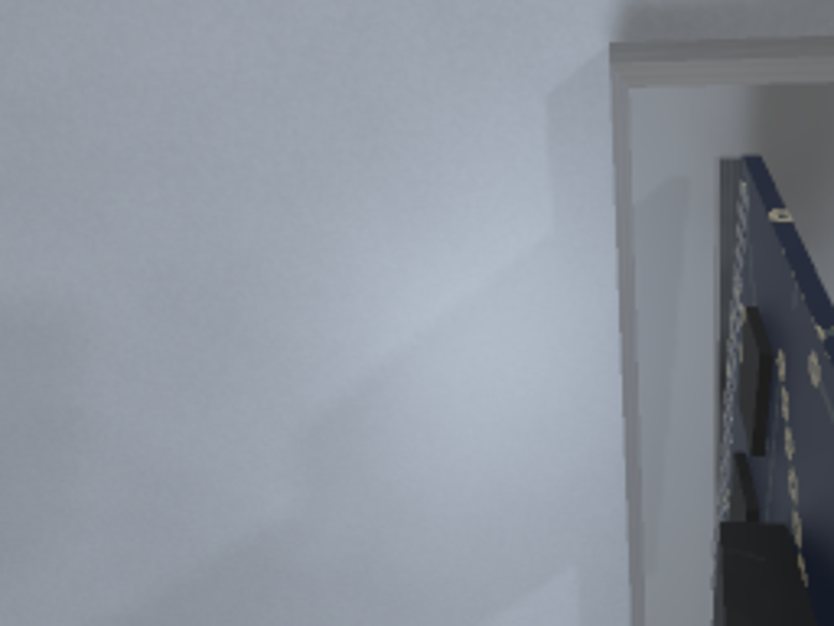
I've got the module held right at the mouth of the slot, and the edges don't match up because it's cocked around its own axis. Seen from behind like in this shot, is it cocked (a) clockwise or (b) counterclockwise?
a
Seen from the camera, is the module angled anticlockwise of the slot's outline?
No
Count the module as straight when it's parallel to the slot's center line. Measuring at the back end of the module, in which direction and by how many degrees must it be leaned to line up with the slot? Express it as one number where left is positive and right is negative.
+2.3°
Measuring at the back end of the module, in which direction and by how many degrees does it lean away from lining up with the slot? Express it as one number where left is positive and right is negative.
-2.3°
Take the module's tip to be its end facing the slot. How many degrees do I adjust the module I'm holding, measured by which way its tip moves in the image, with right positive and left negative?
2.3°
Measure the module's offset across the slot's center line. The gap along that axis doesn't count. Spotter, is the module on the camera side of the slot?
Yes
